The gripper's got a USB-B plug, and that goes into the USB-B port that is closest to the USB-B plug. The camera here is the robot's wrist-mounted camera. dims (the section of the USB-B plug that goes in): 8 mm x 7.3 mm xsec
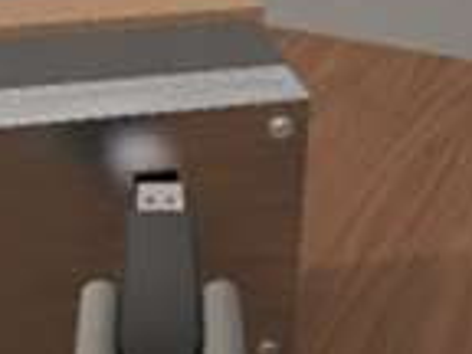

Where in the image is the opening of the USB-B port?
[156, 189]
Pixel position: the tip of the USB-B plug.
[160, 200]
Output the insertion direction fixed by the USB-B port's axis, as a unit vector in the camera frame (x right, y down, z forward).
[-0.18, -0.48, 0.86]
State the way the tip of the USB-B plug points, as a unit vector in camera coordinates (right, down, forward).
[0.00, -0.52, 0.86]
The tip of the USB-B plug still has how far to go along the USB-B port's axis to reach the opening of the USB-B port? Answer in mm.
4 mm
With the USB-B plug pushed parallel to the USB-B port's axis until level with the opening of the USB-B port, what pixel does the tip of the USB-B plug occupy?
[156, 189]
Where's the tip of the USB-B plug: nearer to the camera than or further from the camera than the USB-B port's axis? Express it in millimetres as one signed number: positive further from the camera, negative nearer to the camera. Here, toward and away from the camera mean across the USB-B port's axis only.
0
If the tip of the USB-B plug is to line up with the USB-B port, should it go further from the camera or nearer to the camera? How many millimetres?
0 mm
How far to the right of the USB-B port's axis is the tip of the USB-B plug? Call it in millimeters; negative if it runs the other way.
0
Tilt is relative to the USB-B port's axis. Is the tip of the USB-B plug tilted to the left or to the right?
The tip is tilted to the right.
